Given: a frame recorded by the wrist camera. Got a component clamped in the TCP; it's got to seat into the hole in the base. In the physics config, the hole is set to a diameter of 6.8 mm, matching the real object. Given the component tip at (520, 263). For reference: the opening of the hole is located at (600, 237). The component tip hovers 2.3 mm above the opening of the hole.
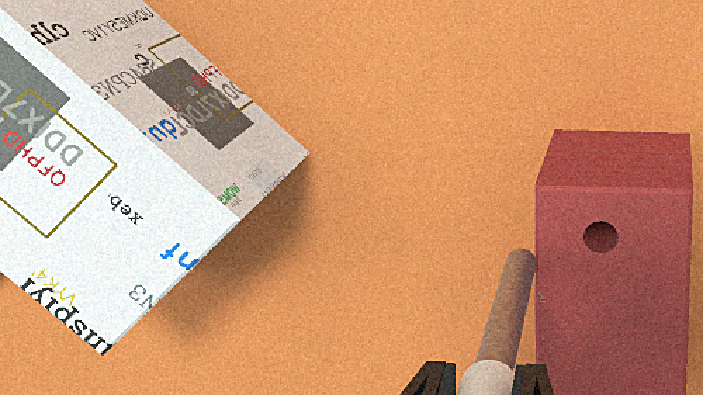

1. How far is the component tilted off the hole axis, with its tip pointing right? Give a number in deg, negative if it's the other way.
-1.9
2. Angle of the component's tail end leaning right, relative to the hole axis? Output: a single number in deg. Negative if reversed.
1.9
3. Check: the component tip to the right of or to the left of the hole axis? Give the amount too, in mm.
13.9 mm left
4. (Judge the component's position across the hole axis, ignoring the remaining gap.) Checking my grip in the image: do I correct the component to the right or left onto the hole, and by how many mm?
Right, 13.9 mm
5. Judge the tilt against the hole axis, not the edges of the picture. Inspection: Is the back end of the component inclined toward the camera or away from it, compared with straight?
The back end is inclined 6.2° toward the camera.
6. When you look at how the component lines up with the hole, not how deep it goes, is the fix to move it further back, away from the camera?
No
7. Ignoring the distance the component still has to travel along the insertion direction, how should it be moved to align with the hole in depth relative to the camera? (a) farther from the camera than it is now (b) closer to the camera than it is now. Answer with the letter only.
b
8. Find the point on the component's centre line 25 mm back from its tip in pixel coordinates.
(506, 317)
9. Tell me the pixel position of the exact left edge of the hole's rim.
(583, 233)
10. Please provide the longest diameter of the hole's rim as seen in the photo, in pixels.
35
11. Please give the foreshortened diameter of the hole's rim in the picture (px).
32
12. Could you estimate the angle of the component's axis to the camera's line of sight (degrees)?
21.4
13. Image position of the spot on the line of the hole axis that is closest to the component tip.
(600, 242)
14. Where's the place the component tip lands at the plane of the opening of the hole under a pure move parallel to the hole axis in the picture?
(522, 257)
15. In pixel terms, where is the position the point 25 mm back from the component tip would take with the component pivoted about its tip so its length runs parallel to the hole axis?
(498, 331)
